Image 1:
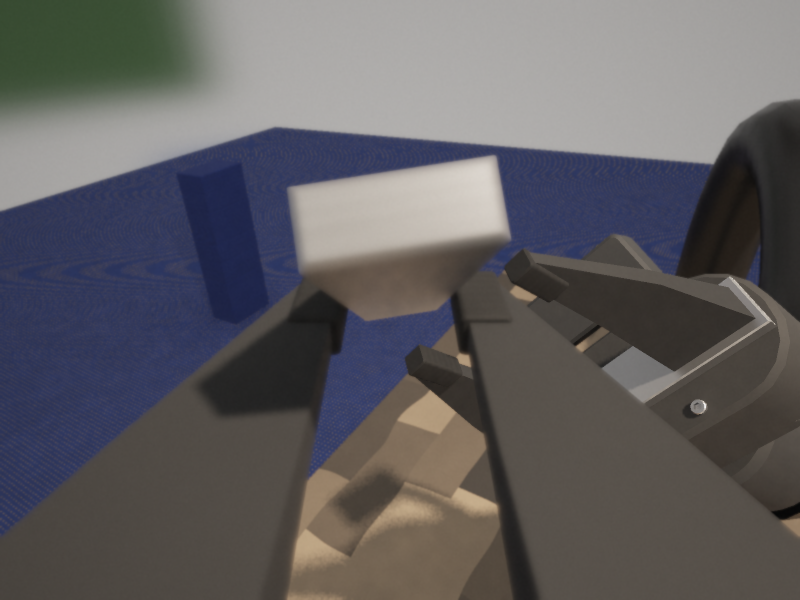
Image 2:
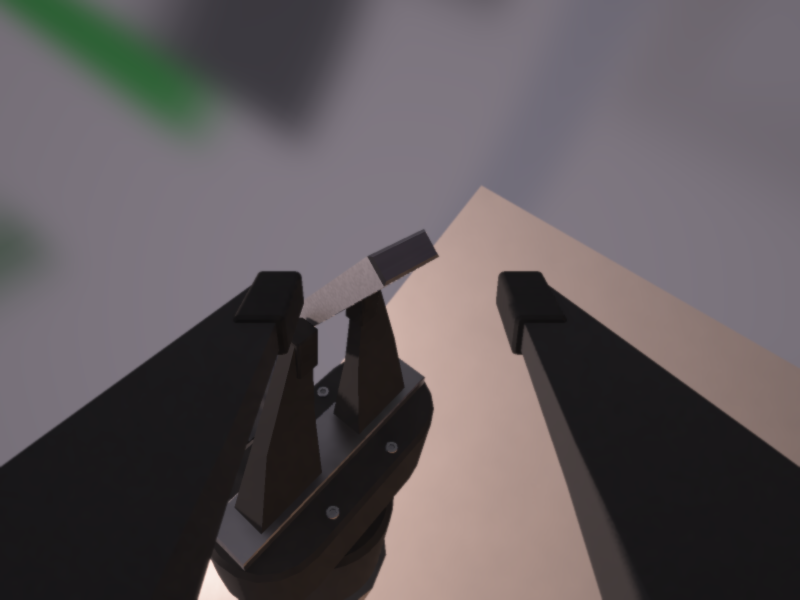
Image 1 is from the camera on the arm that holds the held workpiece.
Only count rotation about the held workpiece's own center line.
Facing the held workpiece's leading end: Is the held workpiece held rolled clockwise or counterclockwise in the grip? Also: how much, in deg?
9° clockwise
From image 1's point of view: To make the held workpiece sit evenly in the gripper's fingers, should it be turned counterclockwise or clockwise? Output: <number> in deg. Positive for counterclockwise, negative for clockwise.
-9
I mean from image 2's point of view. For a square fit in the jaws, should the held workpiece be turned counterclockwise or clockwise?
counterclockwise
